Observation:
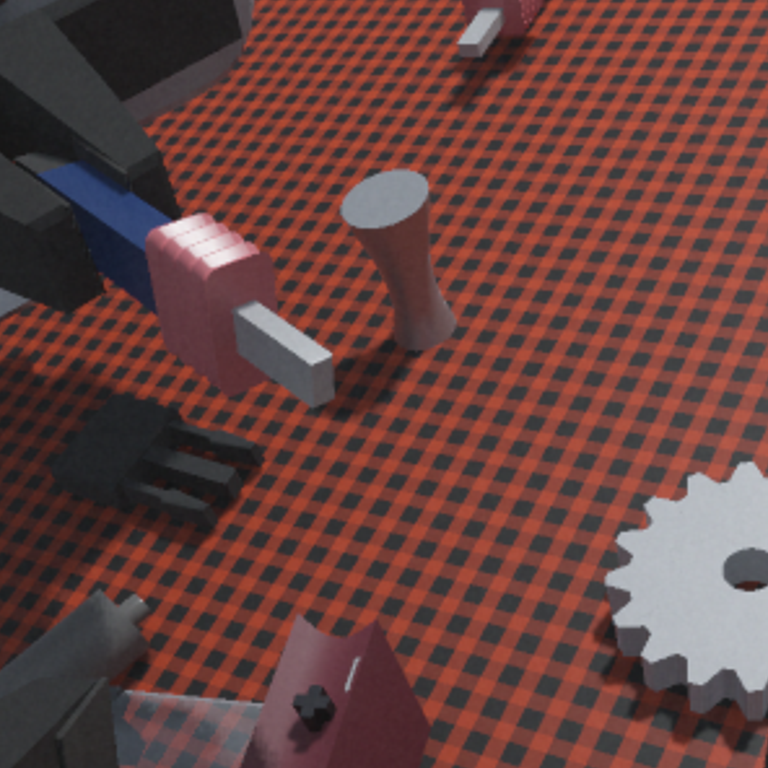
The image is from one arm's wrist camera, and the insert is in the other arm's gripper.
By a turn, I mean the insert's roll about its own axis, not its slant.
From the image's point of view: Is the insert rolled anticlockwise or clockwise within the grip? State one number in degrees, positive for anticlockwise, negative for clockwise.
-10
